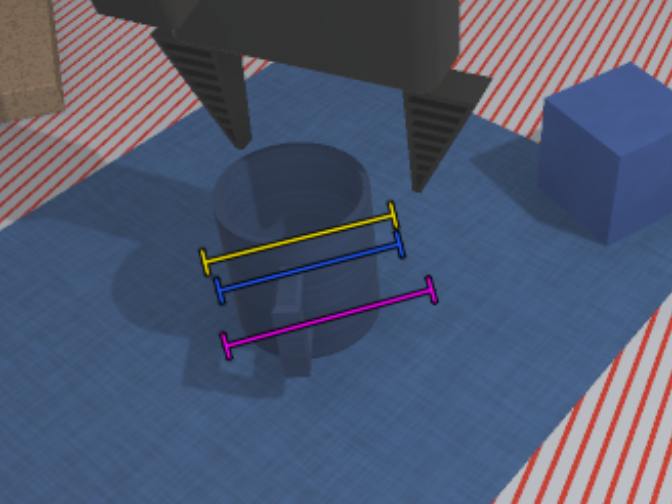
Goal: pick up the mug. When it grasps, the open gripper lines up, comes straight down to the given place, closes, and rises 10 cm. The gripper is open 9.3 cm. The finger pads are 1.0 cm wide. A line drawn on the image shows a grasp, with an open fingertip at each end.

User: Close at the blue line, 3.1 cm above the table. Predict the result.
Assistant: It's held firmly, and lifts cleanly.
